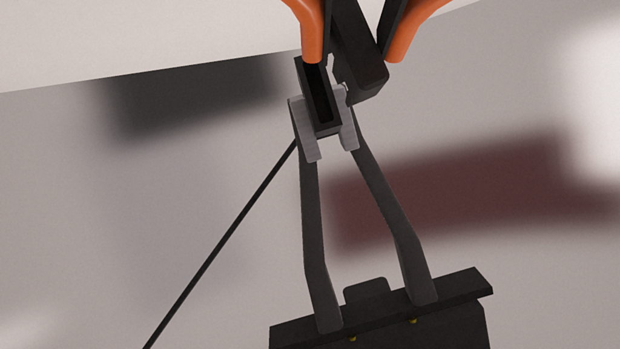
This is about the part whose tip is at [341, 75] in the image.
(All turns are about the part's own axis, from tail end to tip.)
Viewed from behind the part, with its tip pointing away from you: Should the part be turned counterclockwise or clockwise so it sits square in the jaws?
clockwise
